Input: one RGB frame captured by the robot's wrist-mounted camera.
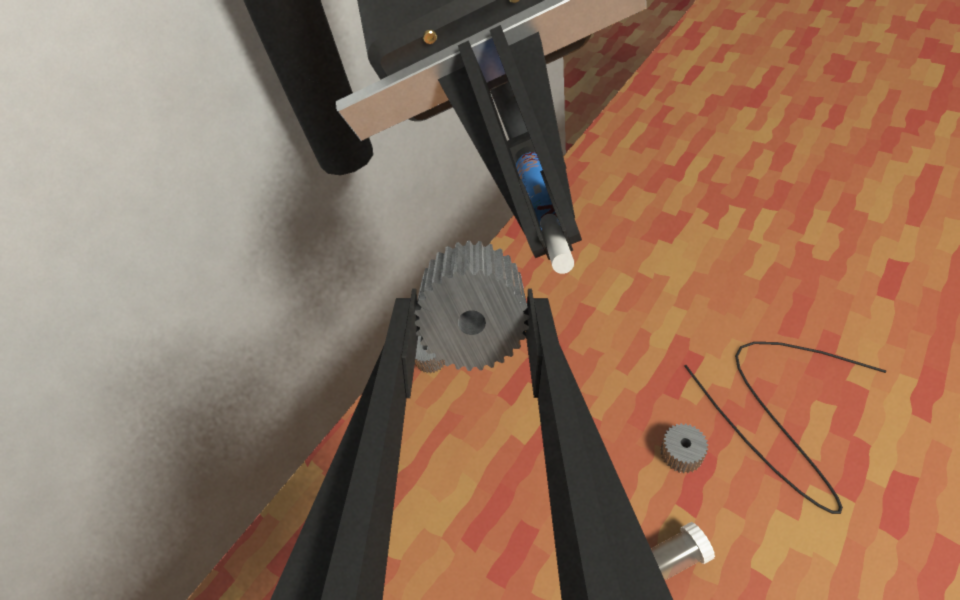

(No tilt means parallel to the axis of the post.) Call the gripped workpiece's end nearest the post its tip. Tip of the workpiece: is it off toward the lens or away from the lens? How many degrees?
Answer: Away from the lens, 4°
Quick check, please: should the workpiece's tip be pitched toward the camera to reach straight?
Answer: Yes
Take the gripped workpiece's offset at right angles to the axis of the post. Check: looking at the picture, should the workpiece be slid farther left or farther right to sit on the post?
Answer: Farther right
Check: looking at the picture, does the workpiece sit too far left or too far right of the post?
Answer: Too far left
